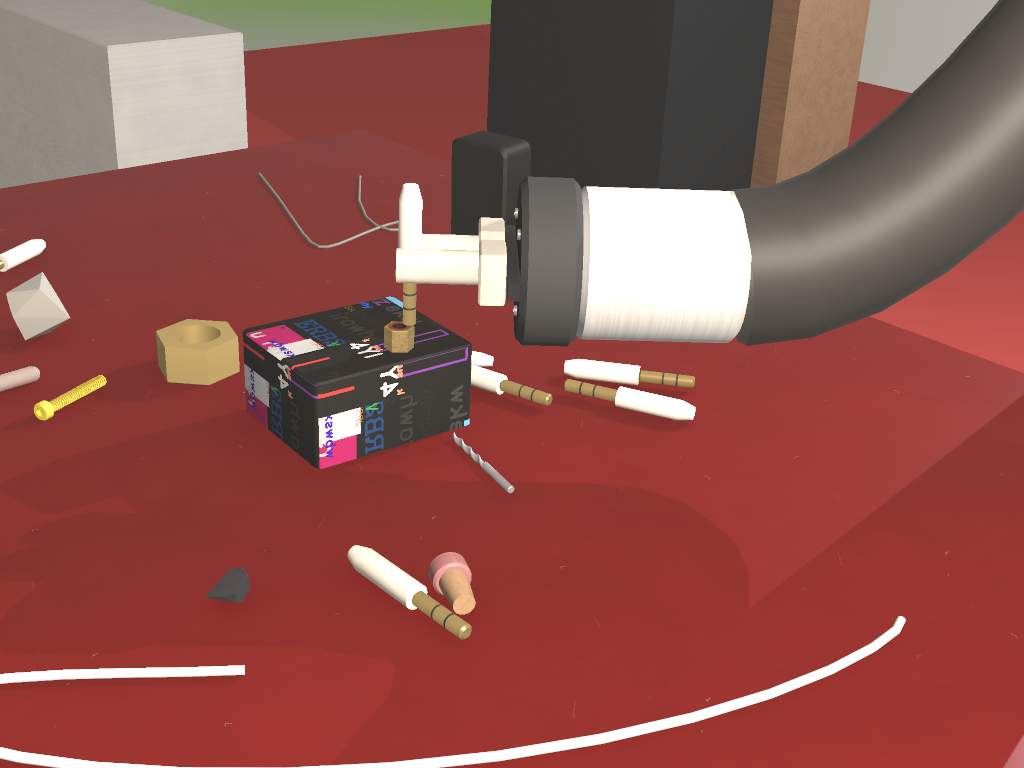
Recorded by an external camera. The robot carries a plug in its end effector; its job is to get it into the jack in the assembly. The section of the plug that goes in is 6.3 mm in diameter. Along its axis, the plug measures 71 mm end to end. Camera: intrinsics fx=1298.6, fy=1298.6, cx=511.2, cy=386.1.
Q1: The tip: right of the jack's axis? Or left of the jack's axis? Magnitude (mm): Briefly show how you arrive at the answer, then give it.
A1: Tip at (409, 324), jack at (399, 326)
Gap along the axis ≈ 0.3 mm
Pushed straight in, it lands at (409, 325)
Its miss has a component of 10.0 px right
Scale that way ≈ 2.09 px/mm
Offset = 10.0 / 2.09 = 4.8 mm
=> Right, 4.8 mm
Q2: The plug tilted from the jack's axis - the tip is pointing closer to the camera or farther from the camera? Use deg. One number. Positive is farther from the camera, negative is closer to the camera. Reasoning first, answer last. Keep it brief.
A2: If it were straight, the plug would be seen about 67° from end-on
It's seen about 63° from end-on
Its upper end leans 67 - 63 = 4° closer to the camera, so its tip points farther from the camera
=> 4
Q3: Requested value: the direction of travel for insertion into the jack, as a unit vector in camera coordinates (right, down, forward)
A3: [-0.04, 0.90, 0.43]
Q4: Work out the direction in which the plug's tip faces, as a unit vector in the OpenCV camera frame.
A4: [-0.05, 0.87, 0.50]
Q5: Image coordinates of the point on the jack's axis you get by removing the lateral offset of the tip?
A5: (399, 325)
